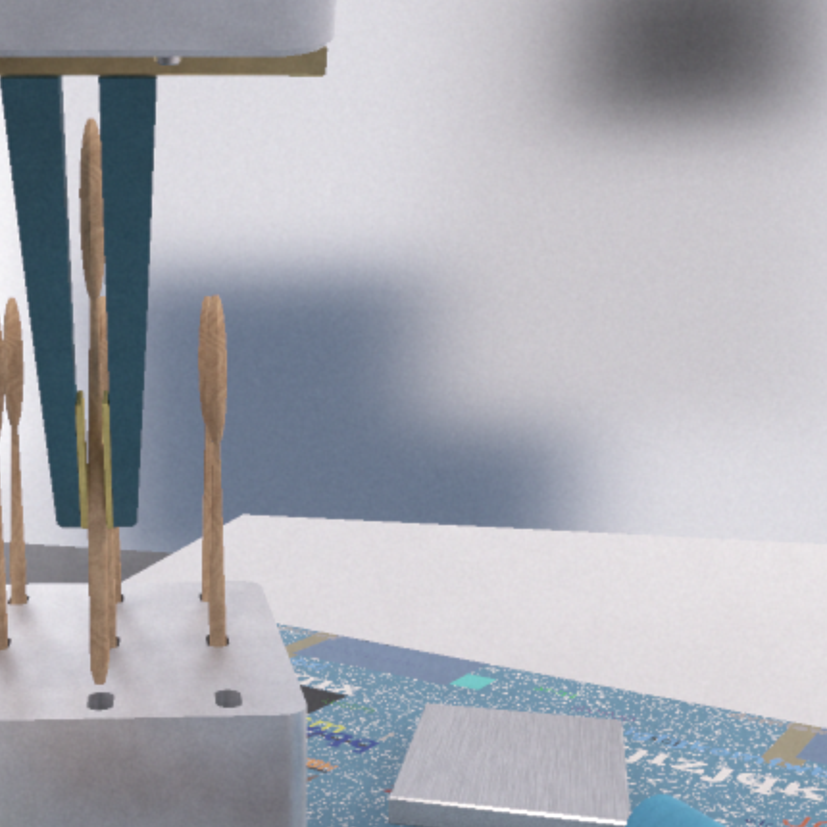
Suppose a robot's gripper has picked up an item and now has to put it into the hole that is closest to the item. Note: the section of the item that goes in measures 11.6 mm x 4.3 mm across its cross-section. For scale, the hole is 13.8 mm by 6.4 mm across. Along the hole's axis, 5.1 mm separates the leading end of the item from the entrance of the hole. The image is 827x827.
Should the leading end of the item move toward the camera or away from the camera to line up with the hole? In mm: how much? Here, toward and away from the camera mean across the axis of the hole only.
0.0 mm
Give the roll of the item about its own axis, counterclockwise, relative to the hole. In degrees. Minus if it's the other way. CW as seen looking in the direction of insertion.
0
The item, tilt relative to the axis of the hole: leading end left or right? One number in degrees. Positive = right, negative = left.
0
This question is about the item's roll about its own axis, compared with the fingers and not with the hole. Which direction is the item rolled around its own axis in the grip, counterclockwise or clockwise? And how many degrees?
0 deg
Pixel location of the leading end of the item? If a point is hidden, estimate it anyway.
(100, 680)
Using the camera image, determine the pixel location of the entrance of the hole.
(100, 701)
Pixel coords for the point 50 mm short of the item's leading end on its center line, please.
(96, 475)
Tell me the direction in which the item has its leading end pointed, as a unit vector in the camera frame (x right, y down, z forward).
[0.01, 0.99, 0.11]
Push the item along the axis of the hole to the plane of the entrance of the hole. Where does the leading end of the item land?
(100, 701)
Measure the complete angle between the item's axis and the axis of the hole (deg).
0 deg
